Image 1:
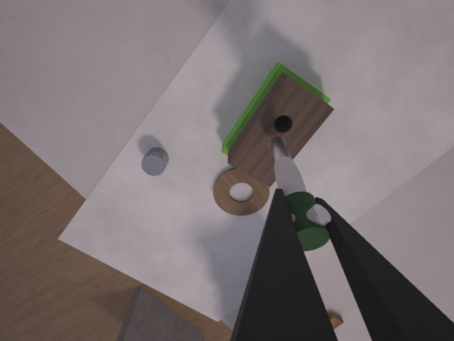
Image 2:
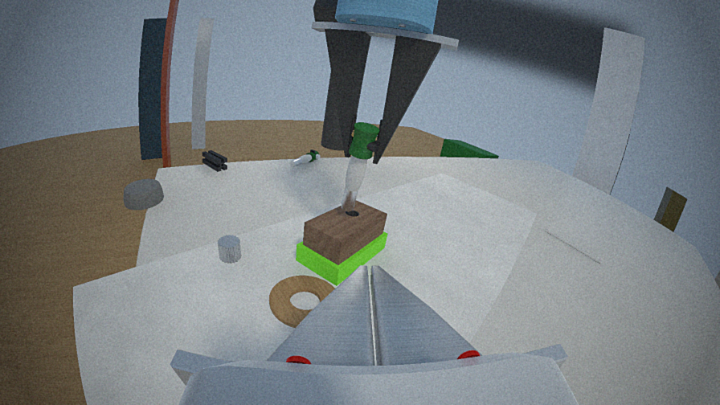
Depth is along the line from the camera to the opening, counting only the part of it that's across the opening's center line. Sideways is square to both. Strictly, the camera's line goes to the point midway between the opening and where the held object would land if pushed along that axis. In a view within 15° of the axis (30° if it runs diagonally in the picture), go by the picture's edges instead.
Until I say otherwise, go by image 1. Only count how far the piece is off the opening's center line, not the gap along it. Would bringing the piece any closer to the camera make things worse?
No

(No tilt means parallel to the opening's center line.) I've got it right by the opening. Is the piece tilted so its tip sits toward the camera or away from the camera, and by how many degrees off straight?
Tip toward the camera, 13°

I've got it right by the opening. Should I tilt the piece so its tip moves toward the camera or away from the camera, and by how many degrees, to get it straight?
Tip away from the camera, 13°

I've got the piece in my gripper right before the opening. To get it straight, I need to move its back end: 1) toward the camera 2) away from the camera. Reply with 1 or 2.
1

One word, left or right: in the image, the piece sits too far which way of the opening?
left
